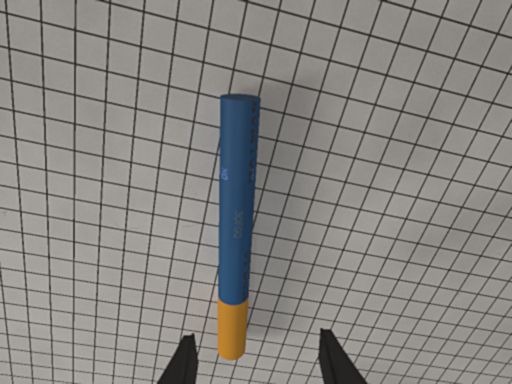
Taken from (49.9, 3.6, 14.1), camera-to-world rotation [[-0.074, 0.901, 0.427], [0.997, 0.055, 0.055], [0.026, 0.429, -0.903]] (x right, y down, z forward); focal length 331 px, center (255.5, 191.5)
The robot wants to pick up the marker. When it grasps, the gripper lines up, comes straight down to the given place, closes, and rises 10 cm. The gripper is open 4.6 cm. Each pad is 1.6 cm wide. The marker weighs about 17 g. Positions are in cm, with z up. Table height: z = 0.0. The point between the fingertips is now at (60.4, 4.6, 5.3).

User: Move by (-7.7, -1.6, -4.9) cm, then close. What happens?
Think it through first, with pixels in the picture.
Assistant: Open fingertips: (174, 110) and (286, 106)
Their height above the table: 0.4 cm
Way in: clear.
The fingers overlap it by 1.2 cm from their tips.
Width at the pads: 1.6 cm
Once gripped, the pads press on it head-on.
Weight: about 17 g
Center of mass: (235, 246), 6.5 cm horizontally from the middle of where it's gripped
The pads can hold that.
Answer: It's held firmly, and lifts cleanly.

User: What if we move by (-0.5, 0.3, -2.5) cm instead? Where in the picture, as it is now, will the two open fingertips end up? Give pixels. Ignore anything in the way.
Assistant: (210, 290) and (315, 286)

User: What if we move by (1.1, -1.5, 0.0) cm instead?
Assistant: (159, 367) and (277, 362)

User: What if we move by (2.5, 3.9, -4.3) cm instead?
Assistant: (282, 315) and (368, 311)
